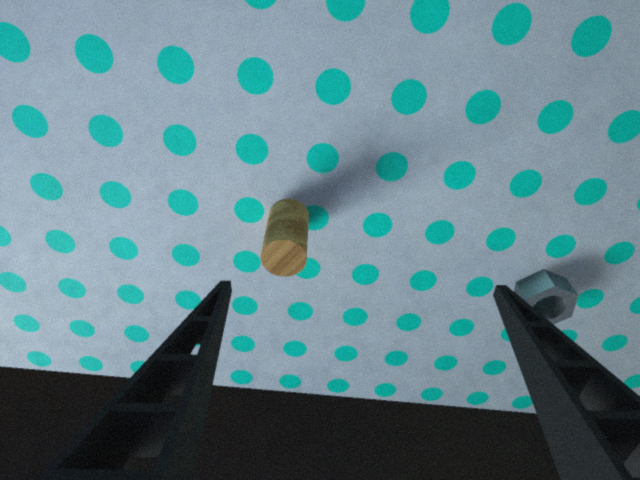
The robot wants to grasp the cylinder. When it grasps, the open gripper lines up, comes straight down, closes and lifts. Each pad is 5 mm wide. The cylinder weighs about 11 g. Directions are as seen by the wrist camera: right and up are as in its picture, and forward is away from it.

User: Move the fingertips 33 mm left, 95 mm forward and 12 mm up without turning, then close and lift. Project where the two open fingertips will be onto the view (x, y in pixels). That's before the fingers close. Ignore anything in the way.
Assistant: (206, 245) and (365, 247)

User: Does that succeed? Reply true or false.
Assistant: true

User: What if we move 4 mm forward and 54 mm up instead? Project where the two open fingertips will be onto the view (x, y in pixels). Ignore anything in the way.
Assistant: (233, 124) and (490, 128)

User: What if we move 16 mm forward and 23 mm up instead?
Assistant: (240, 218) and (477, 222)

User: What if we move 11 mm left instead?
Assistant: (197, 285) and (460, 290)

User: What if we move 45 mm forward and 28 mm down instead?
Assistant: (252, 339) and (453, 342)
